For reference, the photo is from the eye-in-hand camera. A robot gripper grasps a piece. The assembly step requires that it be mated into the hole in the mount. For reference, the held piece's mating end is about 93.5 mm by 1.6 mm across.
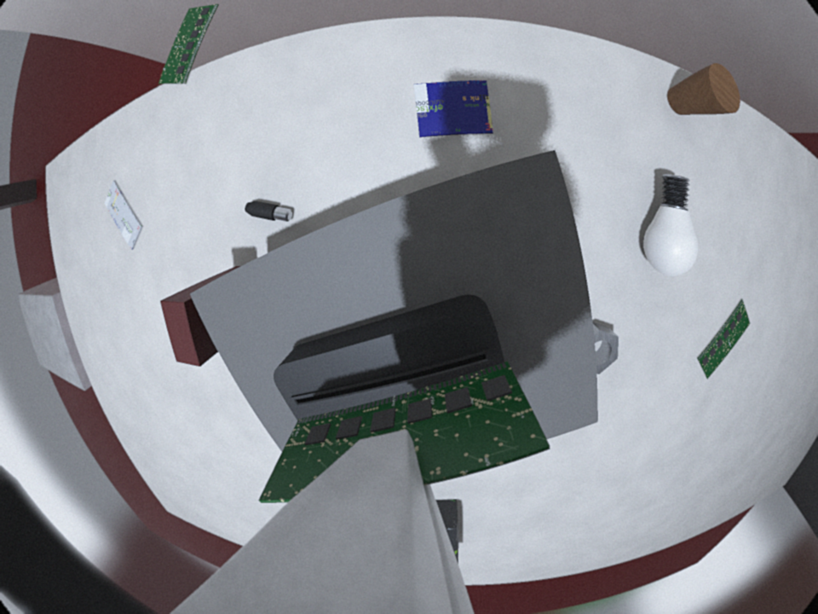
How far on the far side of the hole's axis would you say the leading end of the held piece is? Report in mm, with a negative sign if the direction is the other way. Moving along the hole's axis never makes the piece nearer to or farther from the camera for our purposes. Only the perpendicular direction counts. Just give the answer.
-4.3
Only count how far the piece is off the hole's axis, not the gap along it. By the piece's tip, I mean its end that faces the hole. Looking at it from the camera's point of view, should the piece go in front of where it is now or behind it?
behind
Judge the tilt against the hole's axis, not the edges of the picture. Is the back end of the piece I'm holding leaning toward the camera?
Yes.
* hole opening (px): [381, 384]
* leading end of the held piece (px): [395, 397]
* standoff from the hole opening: 11.6 mm
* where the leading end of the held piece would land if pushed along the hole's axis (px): [399, 381]
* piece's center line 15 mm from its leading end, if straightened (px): [390, 420]
